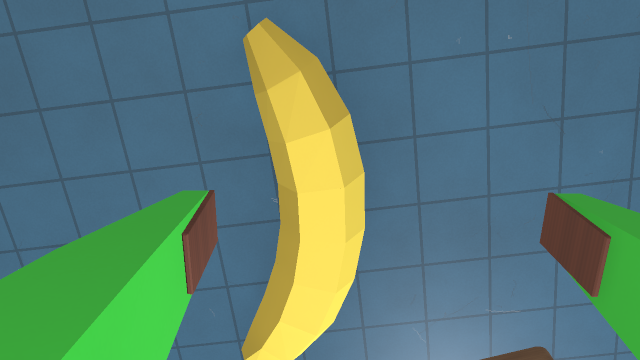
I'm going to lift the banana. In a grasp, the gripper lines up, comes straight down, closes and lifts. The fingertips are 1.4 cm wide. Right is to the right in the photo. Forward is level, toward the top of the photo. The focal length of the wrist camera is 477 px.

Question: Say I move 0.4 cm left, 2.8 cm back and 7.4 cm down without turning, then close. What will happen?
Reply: It's held firmly, and lifts cleanly.

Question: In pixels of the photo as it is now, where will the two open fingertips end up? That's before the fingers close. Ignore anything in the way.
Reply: [247, 207] and [448, 208]

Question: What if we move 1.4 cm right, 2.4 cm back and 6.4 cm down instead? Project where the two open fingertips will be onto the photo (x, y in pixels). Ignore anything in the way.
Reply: [288, 206] and [500, 208]

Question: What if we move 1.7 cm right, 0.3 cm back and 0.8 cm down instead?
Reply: [285, 215] and [590, 217]

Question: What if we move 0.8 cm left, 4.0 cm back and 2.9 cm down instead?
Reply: [219, 286] and [466, 288]

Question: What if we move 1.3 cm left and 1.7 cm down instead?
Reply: [183, 192] and [472, 194]

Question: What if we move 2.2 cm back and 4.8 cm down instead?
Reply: [247, 219] and [477, 221]

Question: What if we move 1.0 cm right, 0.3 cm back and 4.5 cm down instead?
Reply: [271, 172] and [514, 174]
